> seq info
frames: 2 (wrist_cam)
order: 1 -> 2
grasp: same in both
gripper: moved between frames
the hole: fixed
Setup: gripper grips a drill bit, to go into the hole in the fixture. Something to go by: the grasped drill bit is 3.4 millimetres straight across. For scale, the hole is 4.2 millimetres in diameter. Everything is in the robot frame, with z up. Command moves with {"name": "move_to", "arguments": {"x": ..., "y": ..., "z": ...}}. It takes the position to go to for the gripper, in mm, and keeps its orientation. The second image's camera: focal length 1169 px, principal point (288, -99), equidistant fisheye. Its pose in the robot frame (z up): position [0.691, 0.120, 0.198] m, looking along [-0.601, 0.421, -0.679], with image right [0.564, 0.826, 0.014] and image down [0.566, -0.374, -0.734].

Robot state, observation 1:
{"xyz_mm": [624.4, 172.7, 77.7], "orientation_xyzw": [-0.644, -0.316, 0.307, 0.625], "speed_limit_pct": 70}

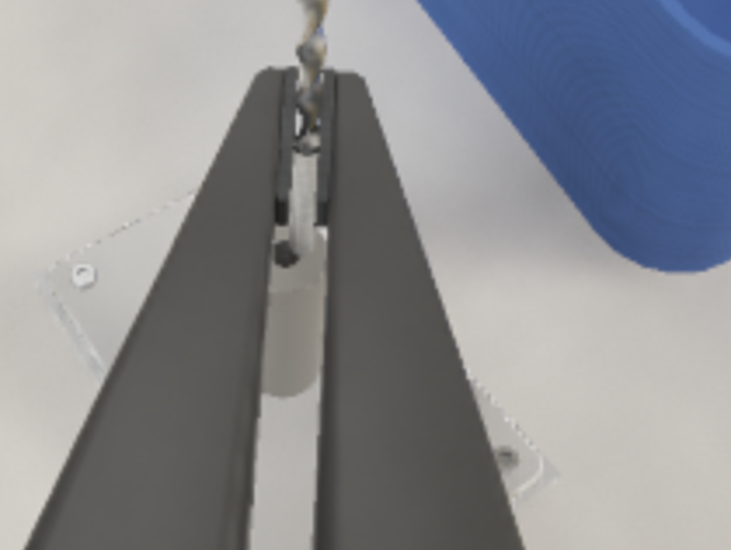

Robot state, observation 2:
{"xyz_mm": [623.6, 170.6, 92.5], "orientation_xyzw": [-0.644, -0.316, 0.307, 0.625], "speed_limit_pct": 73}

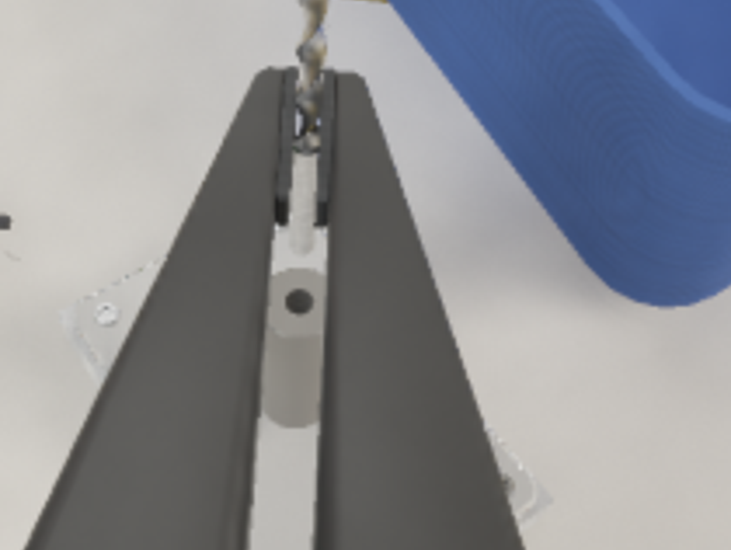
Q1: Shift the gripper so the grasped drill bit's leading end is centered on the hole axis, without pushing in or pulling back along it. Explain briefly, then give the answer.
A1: Now at [623.6, 170.6, 92.5]
Move by [-0.3, 0.2, 0.0]
x: 623.6 - 0.3 = 623.3
y: 170.6 + 0.2 = 170.8
z: 92.5 + 0.0 = 92.5
So: {"name": "move_to", "arguments": {"x": 623.3, "y": 170.8, "z": 92.5}}

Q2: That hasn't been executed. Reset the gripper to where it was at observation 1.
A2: {"name": "move_to", "arguments": {"x": 624.4, "y": 172.7, "z": 77.7}}
